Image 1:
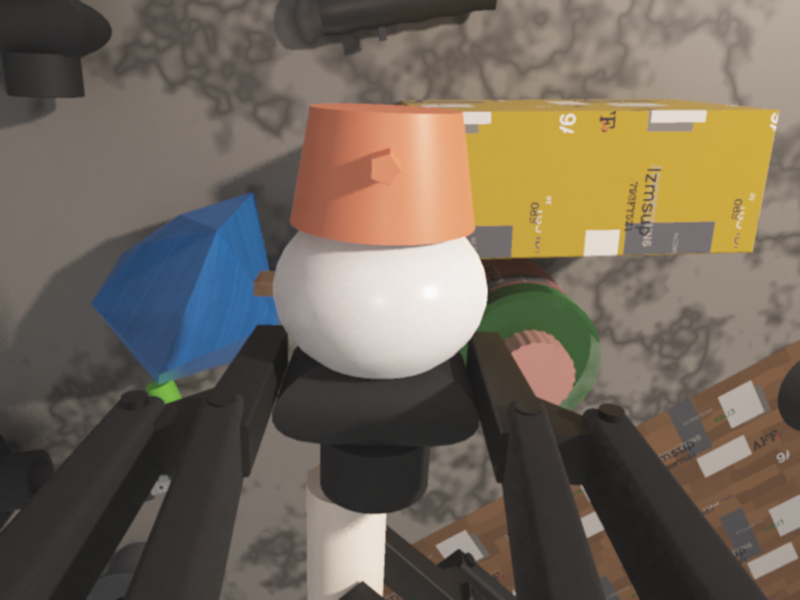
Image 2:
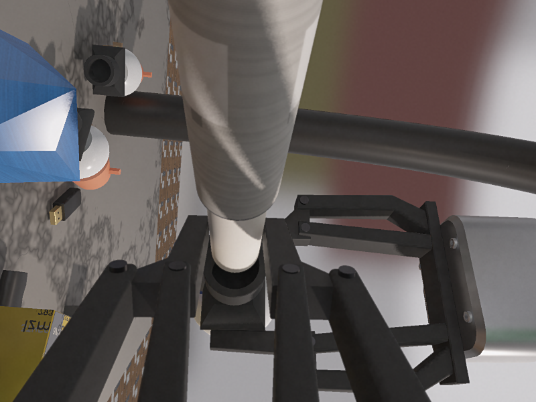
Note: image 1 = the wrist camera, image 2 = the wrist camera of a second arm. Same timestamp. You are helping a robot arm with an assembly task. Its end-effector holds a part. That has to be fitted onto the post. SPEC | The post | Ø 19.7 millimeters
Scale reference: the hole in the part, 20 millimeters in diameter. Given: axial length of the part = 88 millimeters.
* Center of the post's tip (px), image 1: [347, 479]
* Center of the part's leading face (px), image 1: [374, 480]
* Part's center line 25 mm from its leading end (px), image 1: [377, 388]
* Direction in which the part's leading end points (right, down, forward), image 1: [-0.04, 0.94, 0.33]
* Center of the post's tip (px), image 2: [235, 249]
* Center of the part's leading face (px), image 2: [235, 264]
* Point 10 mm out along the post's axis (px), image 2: [235, 257]
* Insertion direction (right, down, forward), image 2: [0.09, -0.44, -0.90]
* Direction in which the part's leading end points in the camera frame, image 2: [0.09, -0.44, -0.90]
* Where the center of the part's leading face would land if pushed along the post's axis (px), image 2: [235, 264]
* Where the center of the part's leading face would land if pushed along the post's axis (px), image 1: [374, 480]
